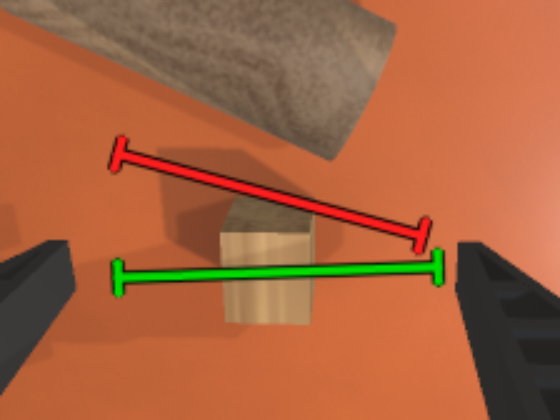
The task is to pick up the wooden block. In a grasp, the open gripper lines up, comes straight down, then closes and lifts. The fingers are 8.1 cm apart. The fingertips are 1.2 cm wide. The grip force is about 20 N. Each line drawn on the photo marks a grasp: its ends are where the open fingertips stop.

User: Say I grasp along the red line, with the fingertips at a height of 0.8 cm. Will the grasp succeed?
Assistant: No.
